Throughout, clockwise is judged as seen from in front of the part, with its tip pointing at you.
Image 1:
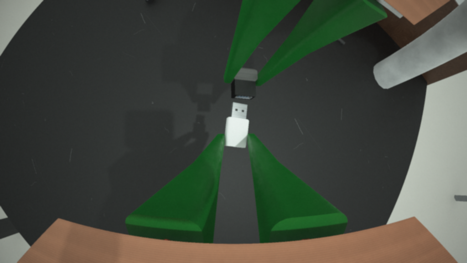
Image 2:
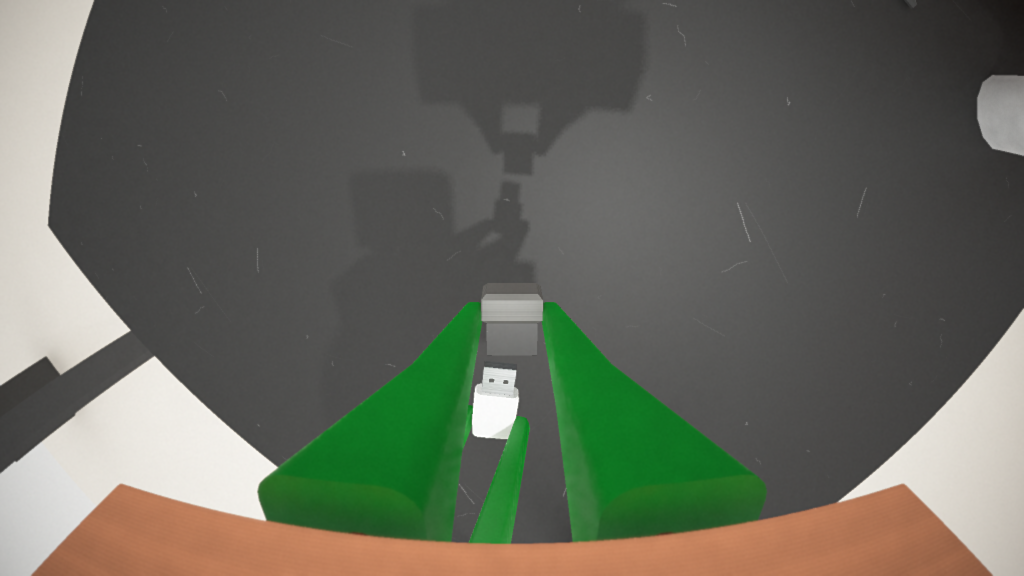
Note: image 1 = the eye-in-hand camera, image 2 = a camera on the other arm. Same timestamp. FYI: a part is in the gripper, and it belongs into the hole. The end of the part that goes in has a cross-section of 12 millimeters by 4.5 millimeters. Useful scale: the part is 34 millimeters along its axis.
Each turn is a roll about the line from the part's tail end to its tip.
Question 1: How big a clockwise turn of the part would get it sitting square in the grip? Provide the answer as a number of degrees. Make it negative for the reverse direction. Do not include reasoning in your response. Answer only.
+18

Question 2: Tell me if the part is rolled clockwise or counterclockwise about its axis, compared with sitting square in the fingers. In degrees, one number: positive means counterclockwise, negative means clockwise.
+18

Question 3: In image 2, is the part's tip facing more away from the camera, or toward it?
Toward
